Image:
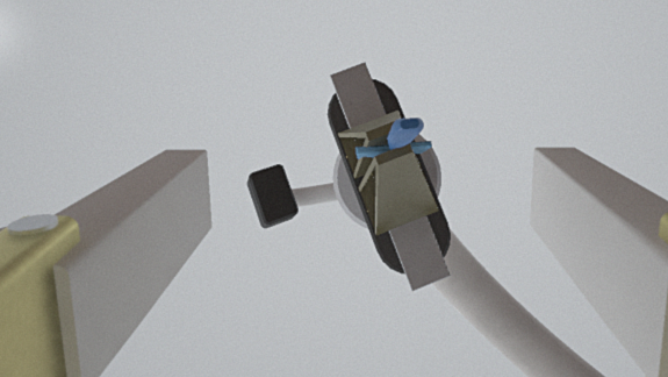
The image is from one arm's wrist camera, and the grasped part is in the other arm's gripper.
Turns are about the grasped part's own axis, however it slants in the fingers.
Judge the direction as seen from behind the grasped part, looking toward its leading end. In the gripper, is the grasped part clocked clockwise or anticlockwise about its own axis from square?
anticlockwise
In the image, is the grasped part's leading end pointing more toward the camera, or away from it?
toward
